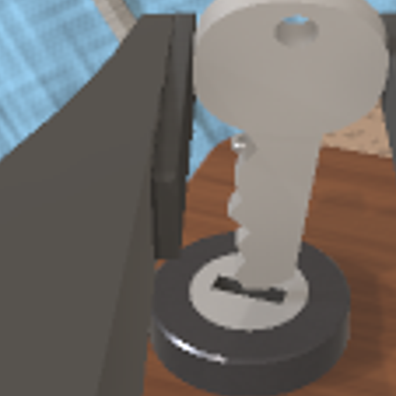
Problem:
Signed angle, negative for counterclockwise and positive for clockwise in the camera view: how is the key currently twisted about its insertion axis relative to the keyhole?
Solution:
-19°

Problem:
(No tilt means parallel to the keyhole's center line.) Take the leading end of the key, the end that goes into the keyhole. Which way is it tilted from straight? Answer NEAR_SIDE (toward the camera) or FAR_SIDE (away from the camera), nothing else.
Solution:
FAR_SIDE

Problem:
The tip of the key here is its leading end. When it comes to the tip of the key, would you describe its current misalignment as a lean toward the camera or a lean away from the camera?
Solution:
Away

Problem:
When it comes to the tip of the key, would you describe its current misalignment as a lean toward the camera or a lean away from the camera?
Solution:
Away

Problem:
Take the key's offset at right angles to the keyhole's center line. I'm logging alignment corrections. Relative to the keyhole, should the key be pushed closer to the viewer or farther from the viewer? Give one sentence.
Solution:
It should be pushed farther from the viewer.

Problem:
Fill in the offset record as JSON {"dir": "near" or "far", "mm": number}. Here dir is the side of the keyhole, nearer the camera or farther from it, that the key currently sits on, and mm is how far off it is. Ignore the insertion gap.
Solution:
{"dir": "near", "mm": 2.6}

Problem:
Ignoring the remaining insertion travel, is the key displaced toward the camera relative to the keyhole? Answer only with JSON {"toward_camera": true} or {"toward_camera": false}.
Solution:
{"toward_camera": true}

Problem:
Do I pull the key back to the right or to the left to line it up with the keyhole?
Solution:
left

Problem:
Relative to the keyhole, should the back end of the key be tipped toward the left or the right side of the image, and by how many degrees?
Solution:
Toward the left side, 5 degrees

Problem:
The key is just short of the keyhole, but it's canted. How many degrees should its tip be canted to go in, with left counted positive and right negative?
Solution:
-5°
